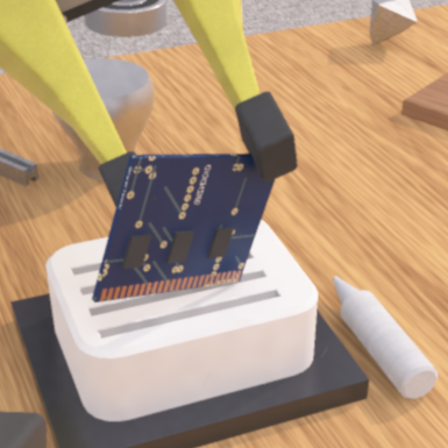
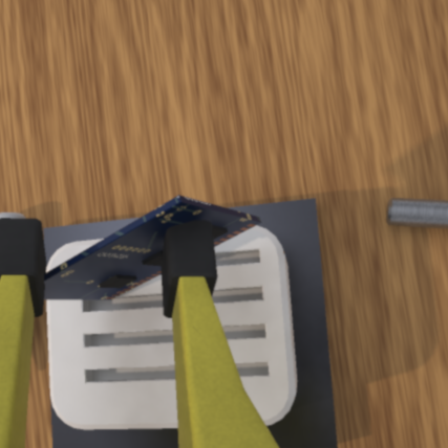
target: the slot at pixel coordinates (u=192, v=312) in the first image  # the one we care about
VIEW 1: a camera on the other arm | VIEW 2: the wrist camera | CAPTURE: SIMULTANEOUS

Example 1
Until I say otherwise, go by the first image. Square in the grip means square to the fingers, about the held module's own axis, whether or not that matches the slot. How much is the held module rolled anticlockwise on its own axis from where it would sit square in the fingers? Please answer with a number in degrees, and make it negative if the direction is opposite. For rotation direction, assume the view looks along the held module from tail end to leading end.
23.2
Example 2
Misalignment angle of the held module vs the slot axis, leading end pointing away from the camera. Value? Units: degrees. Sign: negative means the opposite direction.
-7.0
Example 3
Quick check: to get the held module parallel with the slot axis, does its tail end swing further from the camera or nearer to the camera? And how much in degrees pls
7.0° nearer
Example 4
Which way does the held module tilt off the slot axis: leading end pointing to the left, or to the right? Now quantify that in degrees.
17.3° left
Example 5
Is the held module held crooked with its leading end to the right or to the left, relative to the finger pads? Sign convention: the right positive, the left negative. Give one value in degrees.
-36.7
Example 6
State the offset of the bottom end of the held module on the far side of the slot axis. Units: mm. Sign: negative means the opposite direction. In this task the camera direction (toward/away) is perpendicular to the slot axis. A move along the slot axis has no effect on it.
-0.9
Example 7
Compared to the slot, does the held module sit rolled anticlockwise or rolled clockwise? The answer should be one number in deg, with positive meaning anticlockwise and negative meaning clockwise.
18.1
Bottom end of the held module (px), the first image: (170, 290)
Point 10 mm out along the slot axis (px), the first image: (191, 282)
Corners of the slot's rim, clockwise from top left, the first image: (97, 329), (275, 288), (280, 295), (101, 337)
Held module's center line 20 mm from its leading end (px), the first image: (191, 224)
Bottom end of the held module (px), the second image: (180, 261)
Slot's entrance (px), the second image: (166, 264)
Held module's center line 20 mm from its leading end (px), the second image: (138, 257)
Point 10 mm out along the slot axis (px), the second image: (158, 260)
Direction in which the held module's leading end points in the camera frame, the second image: [0.57, 0.03, 0.82]
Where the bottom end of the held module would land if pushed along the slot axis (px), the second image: (186, 264)
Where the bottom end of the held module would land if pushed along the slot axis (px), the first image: (171, 315)
